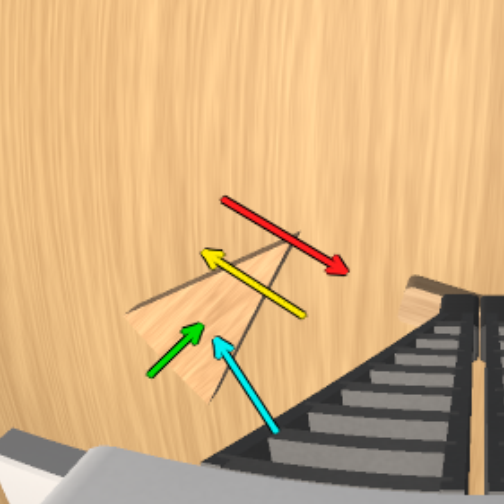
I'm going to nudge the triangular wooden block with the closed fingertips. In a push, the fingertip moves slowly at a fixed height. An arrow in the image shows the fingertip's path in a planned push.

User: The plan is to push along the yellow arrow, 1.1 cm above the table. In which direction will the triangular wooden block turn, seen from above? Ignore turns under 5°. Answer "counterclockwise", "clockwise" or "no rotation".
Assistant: counterclockwise
